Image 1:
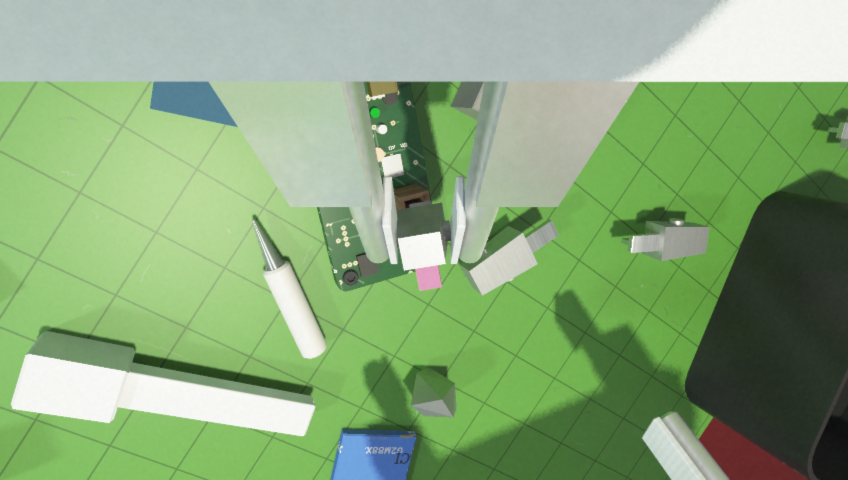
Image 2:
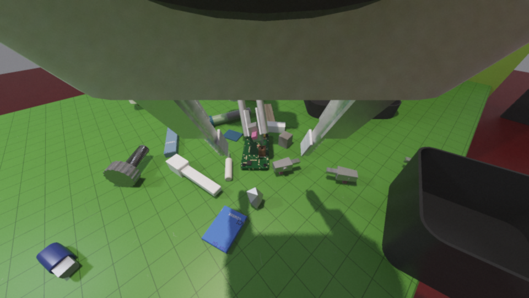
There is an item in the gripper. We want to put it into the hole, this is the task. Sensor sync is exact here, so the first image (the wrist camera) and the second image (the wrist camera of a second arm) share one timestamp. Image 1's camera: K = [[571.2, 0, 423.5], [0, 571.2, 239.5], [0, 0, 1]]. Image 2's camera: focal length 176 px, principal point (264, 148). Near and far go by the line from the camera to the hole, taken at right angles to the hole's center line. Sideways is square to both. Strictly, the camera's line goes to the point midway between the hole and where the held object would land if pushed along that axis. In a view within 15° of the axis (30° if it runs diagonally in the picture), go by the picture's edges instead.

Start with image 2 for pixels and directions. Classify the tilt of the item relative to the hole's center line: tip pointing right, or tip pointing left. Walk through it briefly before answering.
Tip at (262, 144)
30 mm back along its center line: (254, 130)
If it were straight, that would be at (261, 129)
The difference has a component of 7.0 px left
At about 0.7 px/mm, that's 7.0 / 0.7 = 10.0 mm
Its back end leans asin(10.0 / 30) = 19° that way, so its tip points right
Answer: right
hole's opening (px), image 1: (416, 209)
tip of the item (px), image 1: (422, 212)
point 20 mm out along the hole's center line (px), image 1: (436, 220)
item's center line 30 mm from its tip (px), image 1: (421, 240)
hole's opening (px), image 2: (262, 147)
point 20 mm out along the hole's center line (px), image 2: (261, 137)
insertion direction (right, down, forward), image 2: [0.01, 0.73, 0.68]
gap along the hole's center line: 5.8 mm
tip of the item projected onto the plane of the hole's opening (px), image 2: (262, 147)
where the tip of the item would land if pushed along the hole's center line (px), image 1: (416, 208)
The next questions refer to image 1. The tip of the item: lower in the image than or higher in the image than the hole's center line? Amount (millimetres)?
0.0 mm
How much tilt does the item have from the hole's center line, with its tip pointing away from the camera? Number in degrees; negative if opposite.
14
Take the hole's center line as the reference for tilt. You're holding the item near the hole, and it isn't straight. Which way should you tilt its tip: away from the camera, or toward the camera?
toward
